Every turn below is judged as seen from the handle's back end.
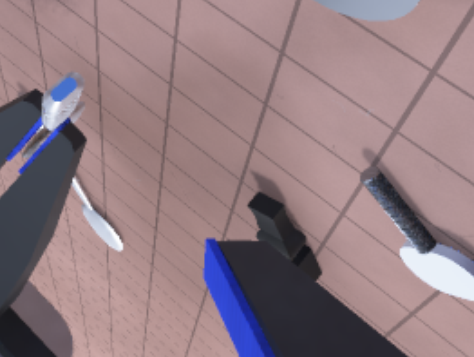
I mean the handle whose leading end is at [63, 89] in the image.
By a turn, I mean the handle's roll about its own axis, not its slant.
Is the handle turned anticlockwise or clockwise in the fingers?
anticlockwise

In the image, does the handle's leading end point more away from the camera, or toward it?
toward

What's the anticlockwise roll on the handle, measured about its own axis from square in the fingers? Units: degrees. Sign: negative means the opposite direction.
4
